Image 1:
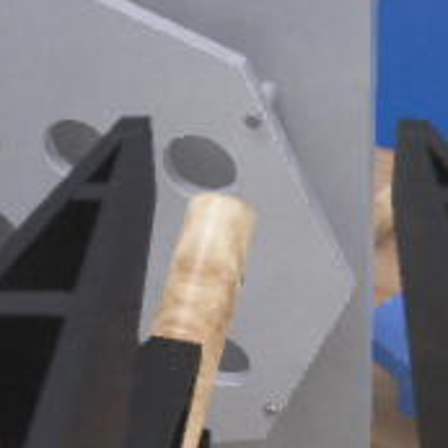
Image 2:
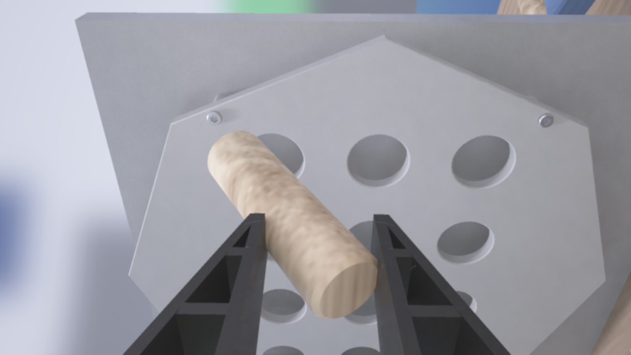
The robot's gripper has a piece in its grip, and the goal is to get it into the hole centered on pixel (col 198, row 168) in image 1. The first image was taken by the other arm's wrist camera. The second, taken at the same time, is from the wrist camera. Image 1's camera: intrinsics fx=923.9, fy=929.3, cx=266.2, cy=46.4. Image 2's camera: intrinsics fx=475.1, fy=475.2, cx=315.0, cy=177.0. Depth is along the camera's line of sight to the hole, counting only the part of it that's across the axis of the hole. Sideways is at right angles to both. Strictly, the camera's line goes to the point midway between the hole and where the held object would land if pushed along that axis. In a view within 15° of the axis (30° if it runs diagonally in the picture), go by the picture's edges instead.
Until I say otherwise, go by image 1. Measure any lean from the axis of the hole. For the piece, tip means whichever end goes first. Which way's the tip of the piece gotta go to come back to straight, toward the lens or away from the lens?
Away
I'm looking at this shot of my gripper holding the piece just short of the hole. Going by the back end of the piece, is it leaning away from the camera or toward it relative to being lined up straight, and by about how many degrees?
Away from the camera, 30°
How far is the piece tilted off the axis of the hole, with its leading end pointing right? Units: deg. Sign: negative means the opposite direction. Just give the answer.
-12
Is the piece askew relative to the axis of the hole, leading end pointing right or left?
Left
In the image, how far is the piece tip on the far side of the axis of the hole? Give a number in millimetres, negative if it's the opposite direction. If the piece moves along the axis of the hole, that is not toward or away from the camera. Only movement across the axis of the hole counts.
-14
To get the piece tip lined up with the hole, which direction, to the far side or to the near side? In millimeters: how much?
14 mm to the far side
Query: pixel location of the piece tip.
(225, 204)
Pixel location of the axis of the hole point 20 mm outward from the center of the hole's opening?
(171, 217)
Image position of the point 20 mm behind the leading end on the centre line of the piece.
(201, 288)
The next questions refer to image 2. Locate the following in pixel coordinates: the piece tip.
(233, 155)
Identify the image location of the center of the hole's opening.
(273, 161)
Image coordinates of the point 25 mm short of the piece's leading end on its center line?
(274, 203)
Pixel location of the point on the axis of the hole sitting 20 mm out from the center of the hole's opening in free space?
(267, 195)
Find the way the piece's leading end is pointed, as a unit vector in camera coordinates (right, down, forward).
[-0.51, -0.49, 0.70]
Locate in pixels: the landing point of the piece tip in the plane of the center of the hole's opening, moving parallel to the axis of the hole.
(245, 120)
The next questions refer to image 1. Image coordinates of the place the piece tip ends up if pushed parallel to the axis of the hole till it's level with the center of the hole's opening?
(252, 149)
